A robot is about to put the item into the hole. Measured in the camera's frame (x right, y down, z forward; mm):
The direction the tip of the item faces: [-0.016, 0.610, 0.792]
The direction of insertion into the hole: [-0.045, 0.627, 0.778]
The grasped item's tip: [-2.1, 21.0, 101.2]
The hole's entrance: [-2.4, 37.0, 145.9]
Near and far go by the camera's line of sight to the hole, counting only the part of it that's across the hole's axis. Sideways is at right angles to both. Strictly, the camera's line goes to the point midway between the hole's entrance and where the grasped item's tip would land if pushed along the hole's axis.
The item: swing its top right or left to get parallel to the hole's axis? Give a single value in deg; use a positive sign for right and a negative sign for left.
2

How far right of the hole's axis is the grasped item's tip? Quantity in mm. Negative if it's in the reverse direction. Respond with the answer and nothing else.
-1.0

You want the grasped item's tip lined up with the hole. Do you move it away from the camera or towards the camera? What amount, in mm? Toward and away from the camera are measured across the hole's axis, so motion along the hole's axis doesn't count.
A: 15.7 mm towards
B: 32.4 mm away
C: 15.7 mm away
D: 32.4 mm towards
C

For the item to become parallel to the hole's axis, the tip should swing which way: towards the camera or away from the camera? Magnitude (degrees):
Towards, 1 degree
